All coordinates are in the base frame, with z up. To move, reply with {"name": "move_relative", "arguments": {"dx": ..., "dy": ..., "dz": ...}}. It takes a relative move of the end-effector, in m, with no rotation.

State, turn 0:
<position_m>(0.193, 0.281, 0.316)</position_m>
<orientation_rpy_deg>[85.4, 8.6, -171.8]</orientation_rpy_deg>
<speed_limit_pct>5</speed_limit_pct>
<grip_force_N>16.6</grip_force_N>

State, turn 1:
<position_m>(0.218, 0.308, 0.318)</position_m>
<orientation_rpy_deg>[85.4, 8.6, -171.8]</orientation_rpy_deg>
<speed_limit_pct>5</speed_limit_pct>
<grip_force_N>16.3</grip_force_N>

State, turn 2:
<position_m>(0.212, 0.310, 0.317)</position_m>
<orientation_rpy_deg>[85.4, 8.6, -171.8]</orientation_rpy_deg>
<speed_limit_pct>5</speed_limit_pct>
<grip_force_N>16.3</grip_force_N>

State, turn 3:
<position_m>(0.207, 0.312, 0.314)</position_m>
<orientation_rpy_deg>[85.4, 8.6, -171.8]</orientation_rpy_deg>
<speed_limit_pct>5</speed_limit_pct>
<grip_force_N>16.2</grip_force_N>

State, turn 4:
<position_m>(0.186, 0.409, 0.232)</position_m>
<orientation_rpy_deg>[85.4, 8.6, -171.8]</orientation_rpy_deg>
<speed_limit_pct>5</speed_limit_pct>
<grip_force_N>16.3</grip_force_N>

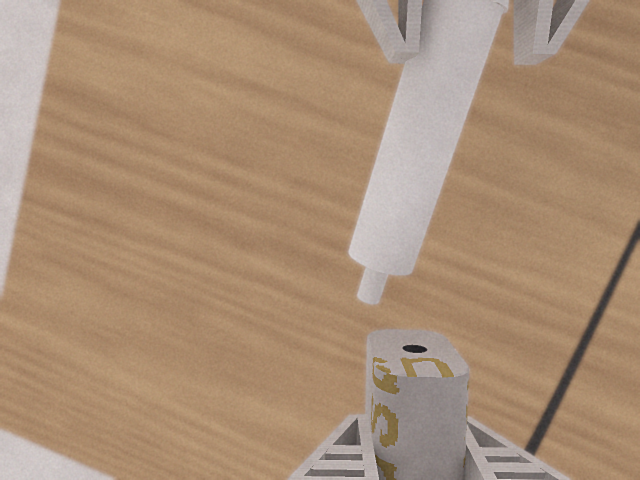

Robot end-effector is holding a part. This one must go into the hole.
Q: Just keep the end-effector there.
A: {"name": "move_relative", "arguments": {"dx": 0.000, "dy": 0.000, "dz": 0.000}}

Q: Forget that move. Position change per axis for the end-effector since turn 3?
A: (-0.021, 0.097, -0.082)
